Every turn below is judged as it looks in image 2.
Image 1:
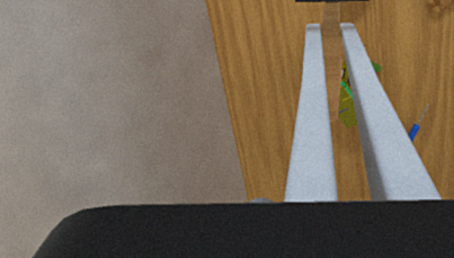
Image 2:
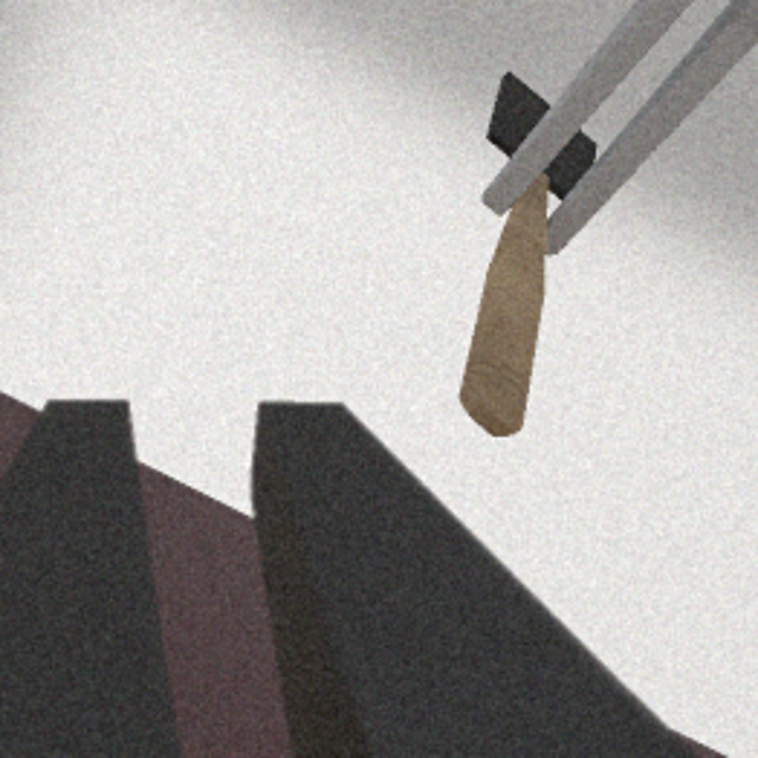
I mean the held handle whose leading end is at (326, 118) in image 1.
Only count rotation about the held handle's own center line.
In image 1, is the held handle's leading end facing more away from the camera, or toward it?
Away
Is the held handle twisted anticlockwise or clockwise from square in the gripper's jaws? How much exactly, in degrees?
0°
